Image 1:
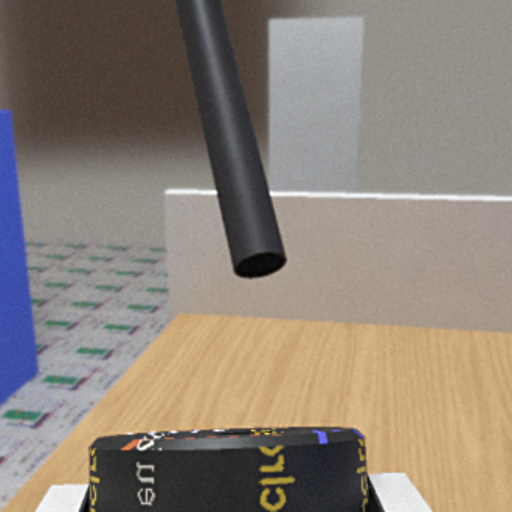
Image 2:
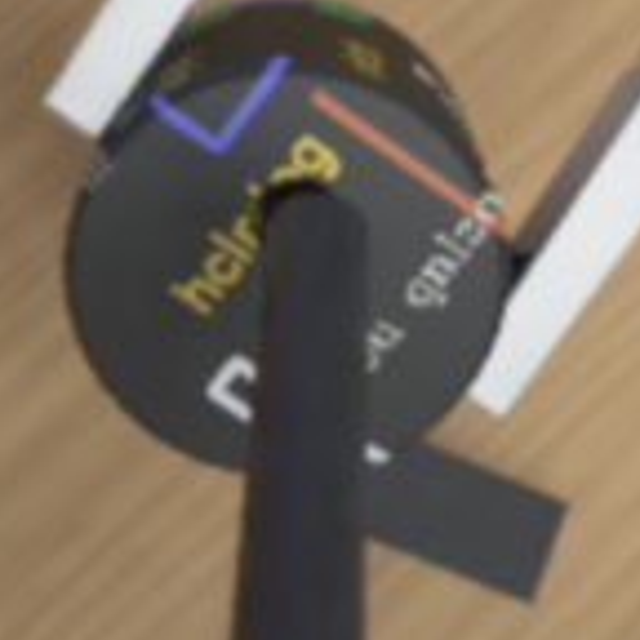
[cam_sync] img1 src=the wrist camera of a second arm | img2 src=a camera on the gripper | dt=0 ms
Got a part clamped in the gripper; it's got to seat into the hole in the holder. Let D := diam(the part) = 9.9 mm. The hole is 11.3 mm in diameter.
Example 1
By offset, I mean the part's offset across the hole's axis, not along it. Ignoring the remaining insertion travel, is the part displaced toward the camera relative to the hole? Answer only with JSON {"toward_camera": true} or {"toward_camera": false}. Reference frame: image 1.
{"toward_camera": true}
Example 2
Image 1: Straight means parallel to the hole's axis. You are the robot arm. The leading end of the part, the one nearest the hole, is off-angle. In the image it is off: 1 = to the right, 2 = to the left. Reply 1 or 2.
1
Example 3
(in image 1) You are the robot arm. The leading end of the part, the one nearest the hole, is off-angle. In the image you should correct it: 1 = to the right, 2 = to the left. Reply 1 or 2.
2
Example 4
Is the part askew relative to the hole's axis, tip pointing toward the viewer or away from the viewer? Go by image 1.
Toward
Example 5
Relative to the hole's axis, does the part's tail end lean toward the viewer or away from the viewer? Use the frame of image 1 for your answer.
Away
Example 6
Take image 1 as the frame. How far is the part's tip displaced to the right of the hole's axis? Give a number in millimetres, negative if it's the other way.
4.1
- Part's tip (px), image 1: (260, 265)
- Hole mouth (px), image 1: (244, 433)
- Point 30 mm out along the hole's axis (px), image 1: (238, 274)
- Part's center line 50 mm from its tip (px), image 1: (211, 57)
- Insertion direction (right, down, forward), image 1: [0.04, 0.99, -0.13]
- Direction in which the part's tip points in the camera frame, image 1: [0.19, 0.90, -0.40]
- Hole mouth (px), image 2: (297, 222)
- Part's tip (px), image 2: (318, 234)
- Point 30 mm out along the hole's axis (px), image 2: (298, 320)
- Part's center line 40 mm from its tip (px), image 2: (301, 556)
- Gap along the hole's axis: 30.0 mm
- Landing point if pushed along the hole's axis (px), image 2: (314, 148)
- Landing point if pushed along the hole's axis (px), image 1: (267, 433)
